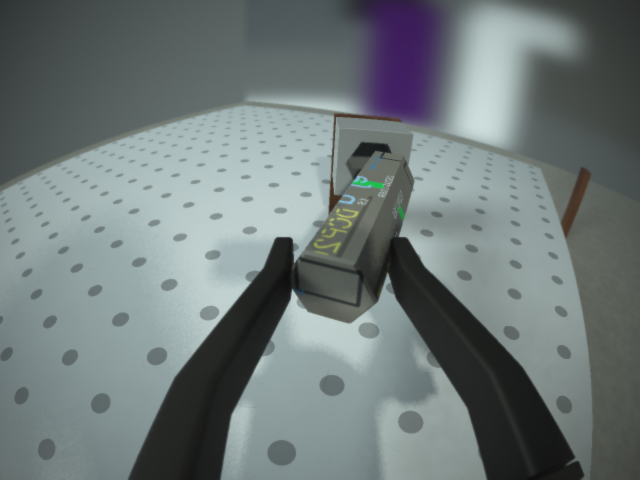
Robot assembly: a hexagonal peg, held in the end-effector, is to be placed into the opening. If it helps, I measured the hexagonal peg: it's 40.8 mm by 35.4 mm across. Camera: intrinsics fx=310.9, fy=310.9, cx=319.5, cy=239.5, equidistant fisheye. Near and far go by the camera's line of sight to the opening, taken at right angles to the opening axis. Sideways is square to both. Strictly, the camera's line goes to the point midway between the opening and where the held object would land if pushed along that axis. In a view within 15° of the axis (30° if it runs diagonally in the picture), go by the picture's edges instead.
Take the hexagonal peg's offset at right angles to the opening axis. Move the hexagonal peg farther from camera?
No
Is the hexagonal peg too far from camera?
Yes
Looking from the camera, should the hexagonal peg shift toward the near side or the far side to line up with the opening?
Near side
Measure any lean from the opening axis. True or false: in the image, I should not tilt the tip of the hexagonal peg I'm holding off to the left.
False
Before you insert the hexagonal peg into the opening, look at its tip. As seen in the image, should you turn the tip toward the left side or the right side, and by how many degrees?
The left side, 19.5 degrees
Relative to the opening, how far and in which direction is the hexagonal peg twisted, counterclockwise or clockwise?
It's twisted 2.4° counterclockwise.
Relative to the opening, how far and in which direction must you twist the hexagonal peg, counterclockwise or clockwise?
Twist it 2.4° clockwise.
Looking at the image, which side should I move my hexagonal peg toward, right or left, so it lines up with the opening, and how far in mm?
Left, 7.1 mm
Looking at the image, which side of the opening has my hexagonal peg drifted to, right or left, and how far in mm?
Right, 7.1 mm
